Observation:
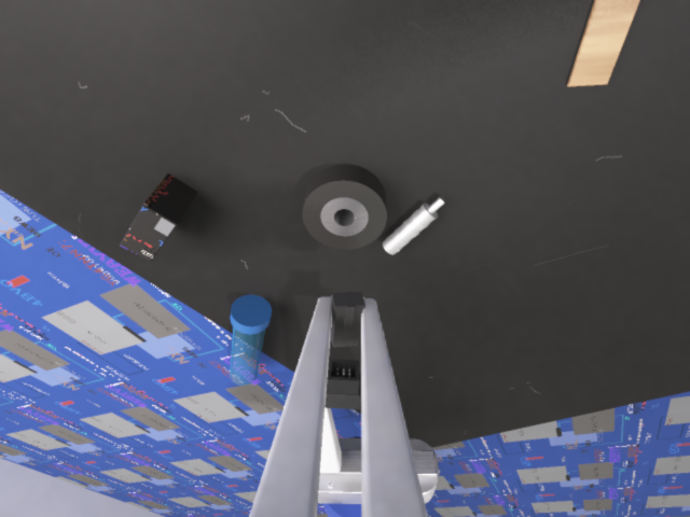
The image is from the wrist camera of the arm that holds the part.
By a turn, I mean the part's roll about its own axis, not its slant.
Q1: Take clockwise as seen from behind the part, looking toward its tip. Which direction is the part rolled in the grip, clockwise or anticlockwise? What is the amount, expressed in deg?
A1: anticlockwise, 11 deg
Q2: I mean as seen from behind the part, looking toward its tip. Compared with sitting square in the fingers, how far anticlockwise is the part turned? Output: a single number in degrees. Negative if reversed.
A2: 11
